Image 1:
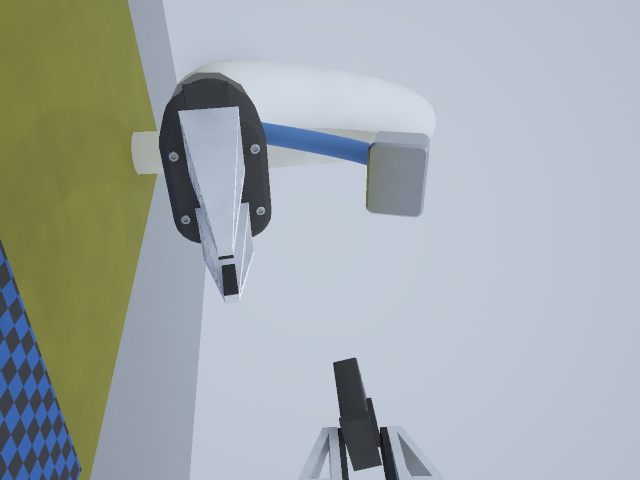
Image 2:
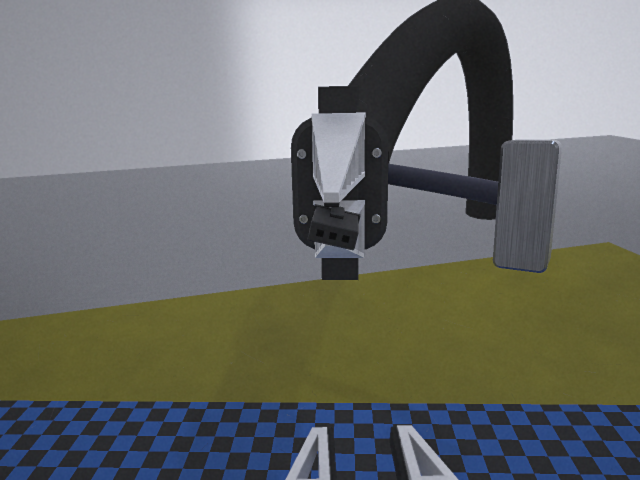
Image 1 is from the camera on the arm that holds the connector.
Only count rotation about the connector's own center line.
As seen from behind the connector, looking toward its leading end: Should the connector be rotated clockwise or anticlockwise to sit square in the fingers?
clockwise

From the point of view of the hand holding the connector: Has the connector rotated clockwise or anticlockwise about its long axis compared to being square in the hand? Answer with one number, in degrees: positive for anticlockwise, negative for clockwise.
13
